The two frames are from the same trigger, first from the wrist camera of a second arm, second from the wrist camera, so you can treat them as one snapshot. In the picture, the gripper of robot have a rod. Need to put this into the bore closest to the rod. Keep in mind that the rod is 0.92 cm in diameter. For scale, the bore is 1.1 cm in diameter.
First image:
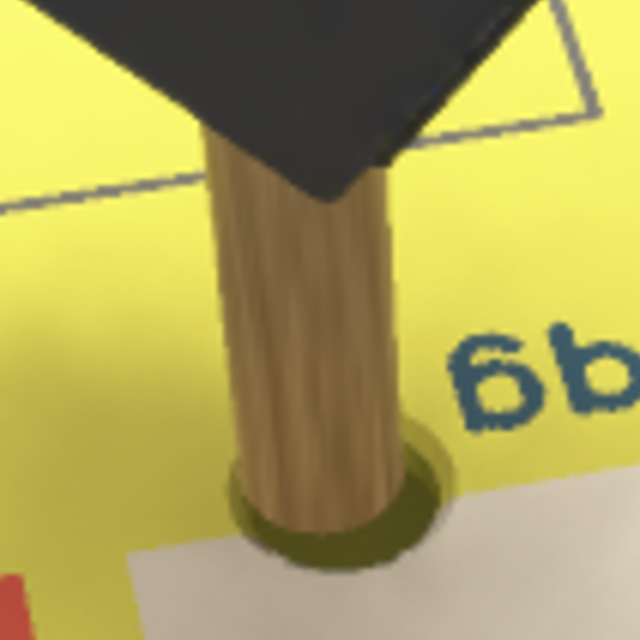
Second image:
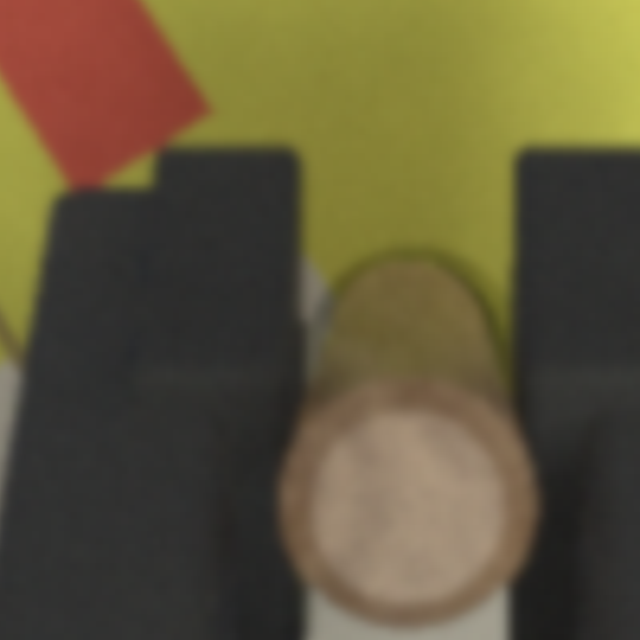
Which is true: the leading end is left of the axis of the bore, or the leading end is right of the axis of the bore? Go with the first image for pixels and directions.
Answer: left
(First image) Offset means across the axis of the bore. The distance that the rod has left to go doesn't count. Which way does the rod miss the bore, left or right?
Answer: left
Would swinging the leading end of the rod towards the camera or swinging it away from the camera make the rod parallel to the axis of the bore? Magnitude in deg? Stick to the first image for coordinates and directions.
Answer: 2.2° towards
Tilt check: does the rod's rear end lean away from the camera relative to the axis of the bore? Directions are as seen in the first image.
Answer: no
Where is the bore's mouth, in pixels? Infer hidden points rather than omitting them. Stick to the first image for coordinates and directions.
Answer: (342, 486)
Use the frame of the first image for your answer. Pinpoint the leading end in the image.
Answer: (322, 483)
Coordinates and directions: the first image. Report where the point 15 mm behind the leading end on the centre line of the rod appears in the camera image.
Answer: (307, 303)
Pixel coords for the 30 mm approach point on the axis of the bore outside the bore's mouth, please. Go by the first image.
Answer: (306, 84)
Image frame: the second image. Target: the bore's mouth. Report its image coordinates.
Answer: (413, 354)
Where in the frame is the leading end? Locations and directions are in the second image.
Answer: (407, 338)
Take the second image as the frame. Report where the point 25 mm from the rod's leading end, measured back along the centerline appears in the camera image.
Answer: (407, 376)
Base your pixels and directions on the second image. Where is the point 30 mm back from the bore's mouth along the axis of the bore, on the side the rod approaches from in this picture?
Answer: (433, 392)
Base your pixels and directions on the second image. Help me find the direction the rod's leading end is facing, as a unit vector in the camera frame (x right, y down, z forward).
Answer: [0.00, 0.00, 1.00]
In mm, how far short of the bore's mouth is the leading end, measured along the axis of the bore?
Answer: 0 mm
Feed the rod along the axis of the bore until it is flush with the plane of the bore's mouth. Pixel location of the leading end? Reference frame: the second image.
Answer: (407, 337)
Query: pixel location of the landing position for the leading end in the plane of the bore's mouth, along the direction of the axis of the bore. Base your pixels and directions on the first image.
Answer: (323, 486)
